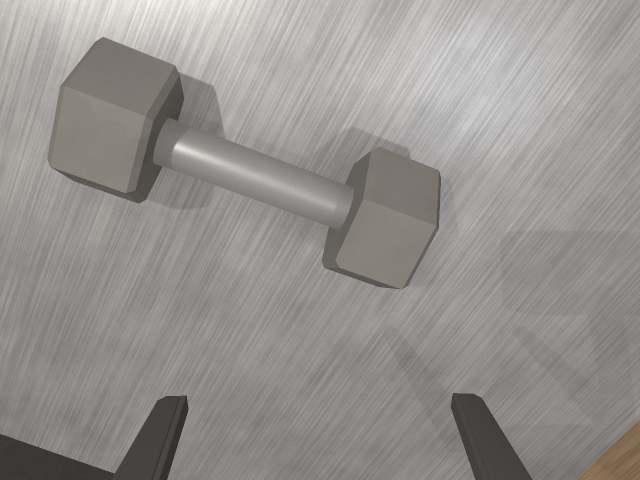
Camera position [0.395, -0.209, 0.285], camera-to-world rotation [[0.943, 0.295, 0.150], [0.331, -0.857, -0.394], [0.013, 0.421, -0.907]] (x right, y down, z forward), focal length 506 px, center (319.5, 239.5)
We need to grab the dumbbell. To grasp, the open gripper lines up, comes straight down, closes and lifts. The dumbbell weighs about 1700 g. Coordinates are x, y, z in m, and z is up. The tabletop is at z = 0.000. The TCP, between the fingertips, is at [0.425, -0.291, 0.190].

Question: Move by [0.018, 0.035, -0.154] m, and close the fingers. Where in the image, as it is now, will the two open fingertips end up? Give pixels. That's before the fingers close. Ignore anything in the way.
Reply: [309, 137] and [438, 137]

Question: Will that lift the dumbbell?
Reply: No

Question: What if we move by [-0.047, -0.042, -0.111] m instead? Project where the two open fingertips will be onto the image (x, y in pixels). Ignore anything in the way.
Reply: [121, 271] and [260, 270]

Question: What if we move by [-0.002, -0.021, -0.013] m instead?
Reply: [173, 422] and [401, 420]
